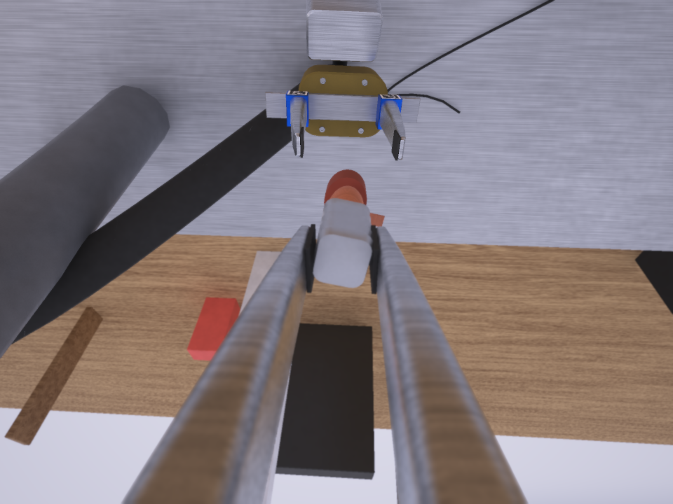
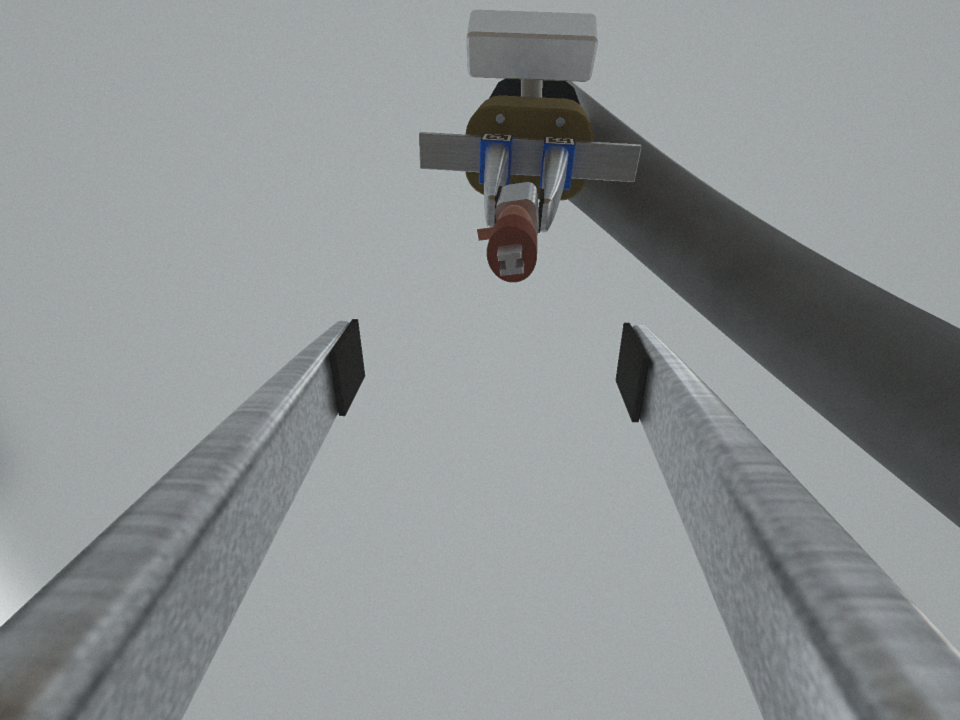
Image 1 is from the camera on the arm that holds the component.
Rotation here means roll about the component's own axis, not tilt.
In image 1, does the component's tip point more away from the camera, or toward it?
away
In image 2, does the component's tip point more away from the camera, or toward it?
toward
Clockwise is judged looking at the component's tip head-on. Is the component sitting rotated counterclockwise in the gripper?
yes
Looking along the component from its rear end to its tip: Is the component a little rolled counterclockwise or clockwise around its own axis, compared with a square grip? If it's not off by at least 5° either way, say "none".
clockwise
